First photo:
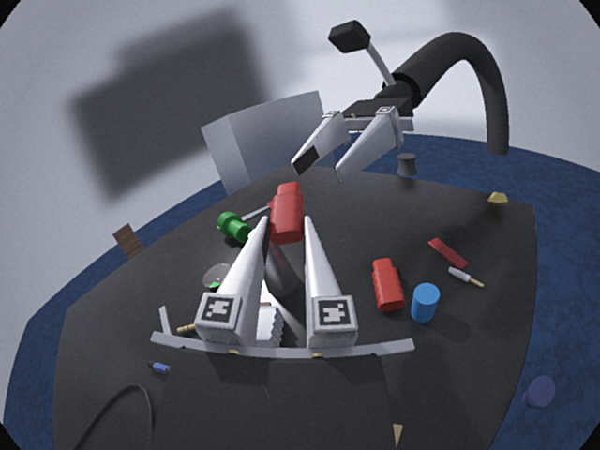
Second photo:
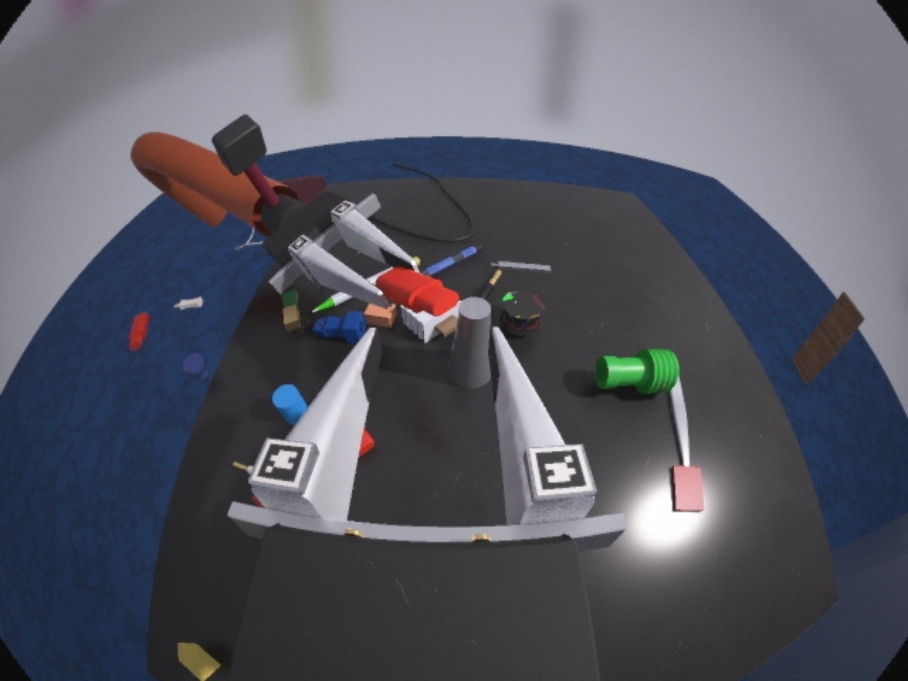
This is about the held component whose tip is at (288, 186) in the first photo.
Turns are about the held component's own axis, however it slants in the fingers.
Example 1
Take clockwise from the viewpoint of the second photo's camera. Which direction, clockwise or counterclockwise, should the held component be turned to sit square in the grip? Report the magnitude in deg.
counterclockwise, 15.3 deg

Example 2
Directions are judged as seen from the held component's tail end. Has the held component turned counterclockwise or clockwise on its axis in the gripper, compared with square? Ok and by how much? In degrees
counterclockwise, 15.3 deg
